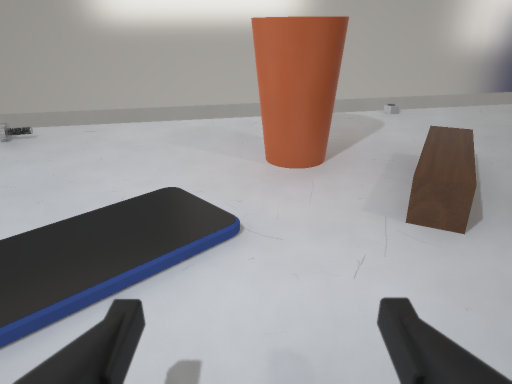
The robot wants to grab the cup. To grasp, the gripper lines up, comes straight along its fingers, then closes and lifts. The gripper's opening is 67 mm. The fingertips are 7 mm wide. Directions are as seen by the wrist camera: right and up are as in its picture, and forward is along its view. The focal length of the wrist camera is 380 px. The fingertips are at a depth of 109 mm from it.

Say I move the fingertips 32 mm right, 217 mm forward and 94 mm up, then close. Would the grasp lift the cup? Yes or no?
Yes
